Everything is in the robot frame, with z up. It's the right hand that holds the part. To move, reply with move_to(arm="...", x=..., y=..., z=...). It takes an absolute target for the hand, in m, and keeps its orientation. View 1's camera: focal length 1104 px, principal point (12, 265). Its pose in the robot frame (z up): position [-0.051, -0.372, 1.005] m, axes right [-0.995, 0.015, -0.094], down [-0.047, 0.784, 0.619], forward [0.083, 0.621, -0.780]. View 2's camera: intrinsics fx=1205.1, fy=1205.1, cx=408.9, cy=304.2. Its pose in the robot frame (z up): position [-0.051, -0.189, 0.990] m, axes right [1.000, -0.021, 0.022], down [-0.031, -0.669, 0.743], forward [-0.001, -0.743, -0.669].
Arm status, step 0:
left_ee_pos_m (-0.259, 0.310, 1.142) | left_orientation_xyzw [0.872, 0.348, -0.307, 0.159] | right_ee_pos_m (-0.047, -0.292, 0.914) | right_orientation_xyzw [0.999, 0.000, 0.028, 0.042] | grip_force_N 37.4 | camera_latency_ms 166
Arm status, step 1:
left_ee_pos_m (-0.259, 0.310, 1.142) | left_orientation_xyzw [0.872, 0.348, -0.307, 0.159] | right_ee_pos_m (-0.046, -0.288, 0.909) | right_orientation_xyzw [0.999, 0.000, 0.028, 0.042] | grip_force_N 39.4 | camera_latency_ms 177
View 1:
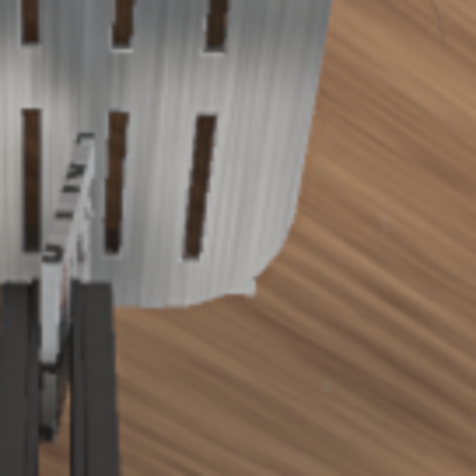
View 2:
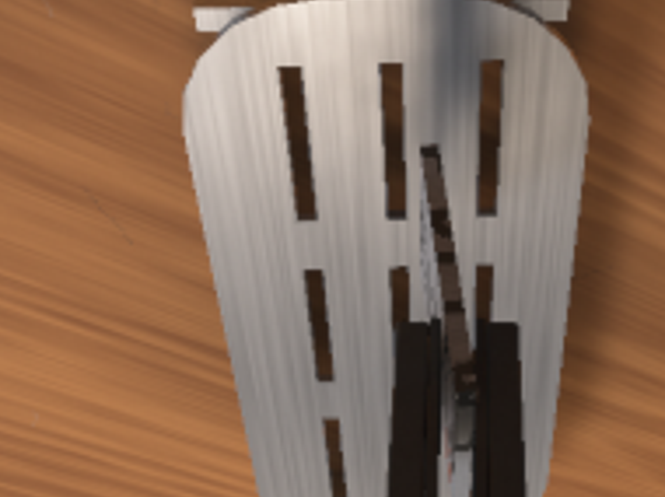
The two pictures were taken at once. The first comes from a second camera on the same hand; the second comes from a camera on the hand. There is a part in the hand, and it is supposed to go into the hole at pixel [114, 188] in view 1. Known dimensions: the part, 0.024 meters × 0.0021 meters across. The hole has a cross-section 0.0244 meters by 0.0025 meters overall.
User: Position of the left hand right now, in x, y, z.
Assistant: (-0.259, 0.310, 1.142)

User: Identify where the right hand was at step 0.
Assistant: (-0.047, -0.292, 0.914)
